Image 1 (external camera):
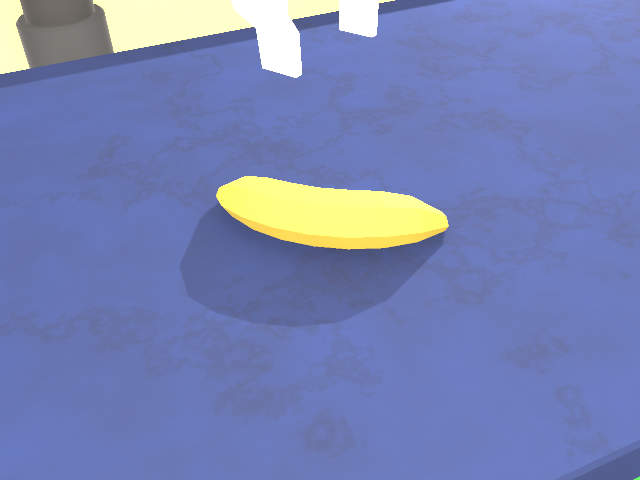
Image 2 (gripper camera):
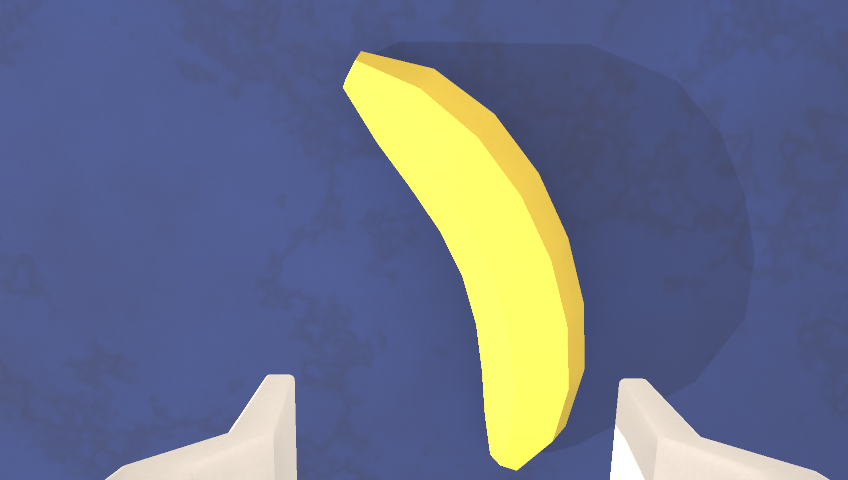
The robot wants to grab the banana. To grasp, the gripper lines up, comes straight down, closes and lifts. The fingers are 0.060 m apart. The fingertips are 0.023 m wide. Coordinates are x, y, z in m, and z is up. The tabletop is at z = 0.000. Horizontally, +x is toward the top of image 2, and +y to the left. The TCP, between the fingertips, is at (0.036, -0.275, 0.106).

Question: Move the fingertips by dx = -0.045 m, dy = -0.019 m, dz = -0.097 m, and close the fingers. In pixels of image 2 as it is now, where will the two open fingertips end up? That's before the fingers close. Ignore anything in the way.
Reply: (403, 408) and (580, 410)

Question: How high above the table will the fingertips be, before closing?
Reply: 0.009 m

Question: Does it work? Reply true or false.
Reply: true

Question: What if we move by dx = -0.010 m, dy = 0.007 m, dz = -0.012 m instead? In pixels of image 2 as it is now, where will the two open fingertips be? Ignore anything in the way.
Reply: (275, 447) and (563, 450)

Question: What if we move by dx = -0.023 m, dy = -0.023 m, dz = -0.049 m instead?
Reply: (417, 416) and (643, 418)
